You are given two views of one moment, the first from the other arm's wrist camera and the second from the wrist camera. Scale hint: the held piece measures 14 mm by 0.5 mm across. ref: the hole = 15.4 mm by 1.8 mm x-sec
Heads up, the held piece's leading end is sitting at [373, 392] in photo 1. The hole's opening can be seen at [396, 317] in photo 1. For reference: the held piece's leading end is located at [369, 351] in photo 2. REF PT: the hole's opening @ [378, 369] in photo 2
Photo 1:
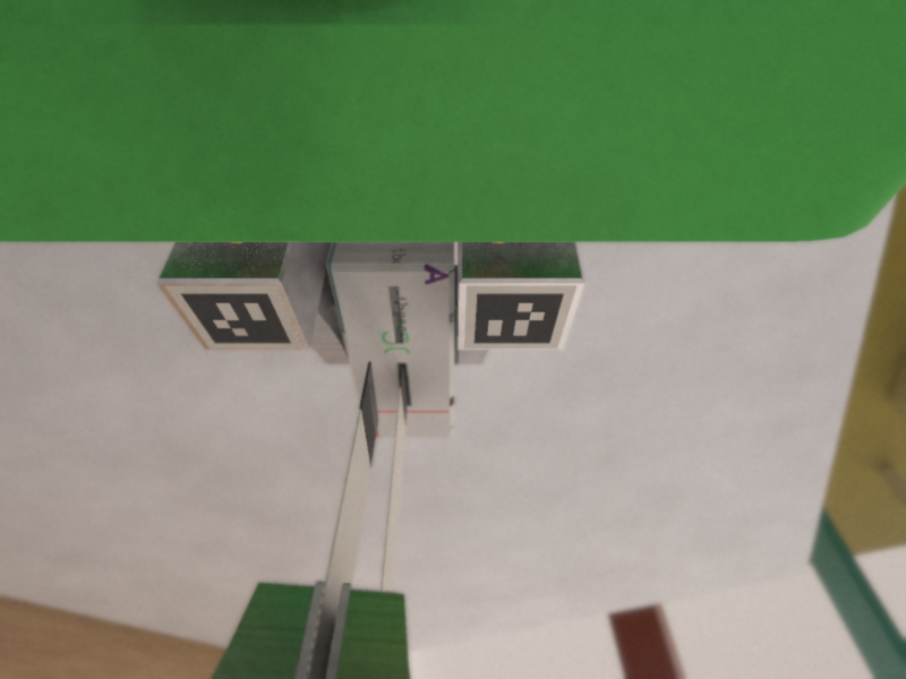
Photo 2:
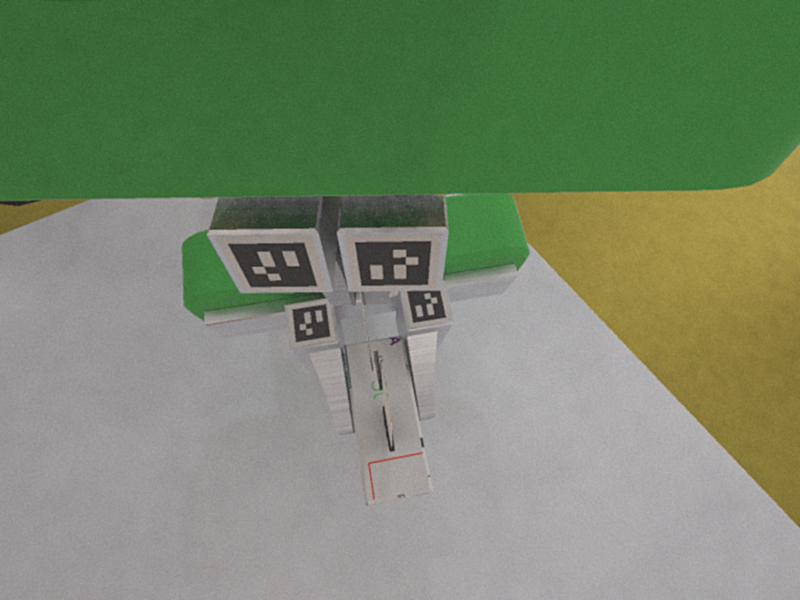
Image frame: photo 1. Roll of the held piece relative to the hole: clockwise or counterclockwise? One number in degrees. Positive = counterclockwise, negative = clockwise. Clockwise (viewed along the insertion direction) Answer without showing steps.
-1
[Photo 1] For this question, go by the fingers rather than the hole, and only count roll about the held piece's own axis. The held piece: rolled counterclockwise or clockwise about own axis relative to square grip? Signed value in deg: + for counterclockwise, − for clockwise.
9
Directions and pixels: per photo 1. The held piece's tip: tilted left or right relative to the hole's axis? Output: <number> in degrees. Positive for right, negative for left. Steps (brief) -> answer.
Tip at [373, 392]
30 mm back along its center line: [341, 573]
If it were straight, that would be at [347, 584]
The difference has a component of 6.3 px left
At about 8.28 px/mm, that's 6.3 / 8.28 = 0.8 mm
Its back end leans asin(0.8 / 30) = 2° that way, so its tip points right
Answer: 2
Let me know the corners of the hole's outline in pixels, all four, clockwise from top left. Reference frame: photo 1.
[388, 287], [397, 287], [403, 344], [395, 344]
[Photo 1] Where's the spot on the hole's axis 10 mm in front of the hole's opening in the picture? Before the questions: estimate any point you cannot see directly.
[392, 356]
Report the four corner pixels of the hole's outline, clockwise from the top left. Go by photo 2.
[372, 350], [377, 350], [384, 389], [379, 390]
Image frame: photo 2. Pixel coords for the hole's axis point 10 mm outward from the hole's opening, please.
[377, 361]
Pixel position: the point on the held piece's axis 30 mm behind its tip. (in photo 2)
[362, 303]
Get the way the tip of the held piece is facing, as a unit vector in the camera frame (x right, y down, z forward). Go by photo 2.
[0.01, 0.54, 0.84]
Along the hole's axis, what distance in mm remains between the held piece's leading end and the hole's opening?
19.0 mm
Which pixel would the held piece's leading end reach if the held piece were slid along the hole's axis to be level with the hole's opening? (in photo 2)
[372, 368]
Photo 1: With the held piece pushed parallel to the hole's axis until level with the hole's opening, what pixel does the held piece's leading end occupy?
[384, 313]
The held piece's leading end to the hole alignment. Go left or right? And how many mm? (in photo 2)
Right, 2.2 mm
